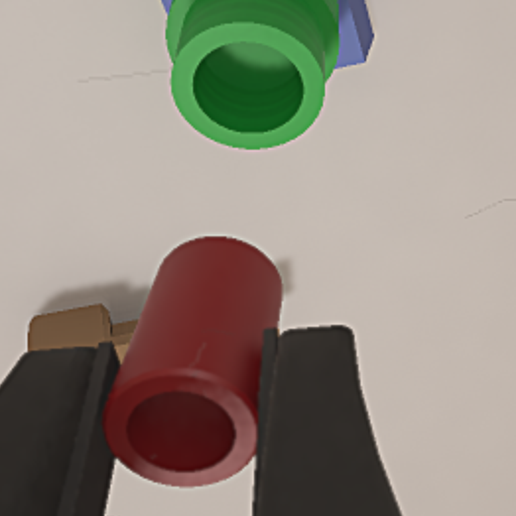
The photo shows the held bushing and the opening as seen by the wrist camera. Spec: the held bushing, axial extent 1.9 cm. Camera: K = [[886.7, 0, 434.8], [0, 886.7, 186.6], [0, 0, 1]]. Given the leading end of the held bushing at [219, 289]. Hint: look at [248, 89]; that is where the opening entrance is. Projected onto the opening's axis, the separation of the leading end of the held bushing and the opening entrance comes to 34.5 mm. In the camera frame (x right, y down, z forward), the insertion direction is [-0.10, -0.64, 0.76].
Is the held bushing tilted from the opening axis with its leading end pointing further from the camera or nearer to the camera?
further
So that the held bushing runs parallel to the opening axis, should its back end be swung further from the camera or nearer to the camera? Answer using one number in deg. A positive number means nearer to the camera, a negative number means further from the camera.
-12
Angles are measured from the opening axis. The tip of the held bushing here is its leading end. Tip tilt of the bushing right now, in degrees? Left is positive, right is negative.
-5°
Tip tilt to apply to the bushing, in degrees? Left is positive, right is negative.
+5°
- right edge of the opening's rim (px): [303, 96]
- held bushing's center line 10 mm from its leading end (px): [201, 357]
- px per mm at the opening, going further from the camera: 6.7
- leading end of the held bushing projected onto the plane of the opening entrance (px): [243, 86]
